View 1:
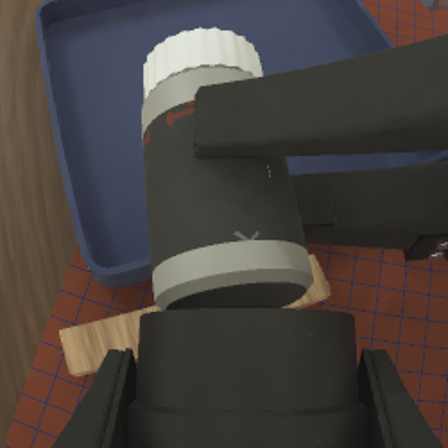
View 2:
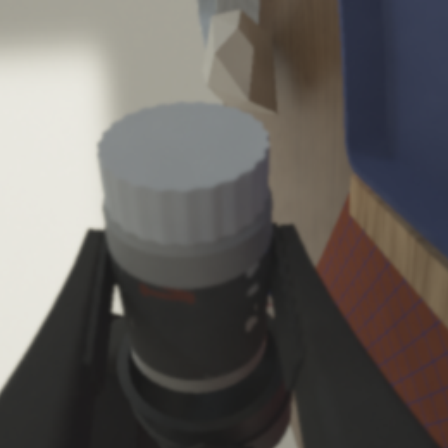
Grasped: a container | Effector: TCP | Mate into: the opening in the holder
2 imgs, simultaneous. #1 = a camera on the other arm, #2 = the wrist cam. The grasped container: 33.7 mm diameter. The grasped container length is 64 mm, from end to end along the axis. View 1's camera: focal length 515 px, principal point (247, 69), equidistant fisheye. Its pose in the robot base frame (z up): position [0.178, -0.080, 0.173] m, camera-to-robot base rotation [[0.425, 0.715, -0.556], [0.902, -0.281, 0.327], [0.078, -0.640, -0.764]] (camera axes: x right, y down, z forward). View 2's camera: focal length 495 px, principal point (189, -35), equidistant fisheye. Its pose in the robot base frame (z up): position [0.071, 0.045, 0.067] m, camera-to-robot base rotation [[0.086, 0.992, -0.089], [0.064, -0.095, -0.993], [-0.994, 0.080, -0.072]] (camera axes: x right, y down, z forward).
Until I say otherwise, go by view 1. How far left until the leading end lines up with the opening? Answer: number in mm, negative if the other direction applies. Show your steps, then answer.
Leading end at (236, 303), opening at (247, 322)
Gap along the axis ≈ 4.1 mm
Pushed straight in, it lands at (236, 322)
Its miss has a component of 11.0 px left
Scale that way ≈ 4.86 px/mm
Offset = 11.0 / 4.86 = 2.3 mm
=> -2.3
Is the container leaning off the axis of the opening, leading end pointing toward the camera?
Yes
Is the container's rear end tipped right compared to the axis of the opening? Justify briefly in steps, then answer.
Leading end at (236, 303)
50 mm back along its center line: (207, 111)
If it were straight, that would be at (238, 100)
The difference has a component of 31.2 px left
At about 3.96 px/mm, that's 31.2 / 3.96 = 7.9 mm
Its rear end leans asin(7.9 / 50) = 9° that way, so its leading end points right
=> No
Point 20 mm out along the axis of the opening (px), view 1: (247, 232)
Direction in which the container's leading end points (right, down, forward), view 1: [0.16, 0.76, -0.63]
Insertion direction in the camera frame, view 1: [0.00, 0.82, -0.57]
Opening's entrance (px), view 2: (201, 356)
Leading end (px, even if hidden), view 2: (198, 343)
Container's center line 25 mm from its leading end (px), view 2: (193, 282)
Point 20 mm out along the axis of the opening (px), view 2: (190, 323)
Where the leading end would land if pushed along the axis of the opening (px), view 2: (200, 349)
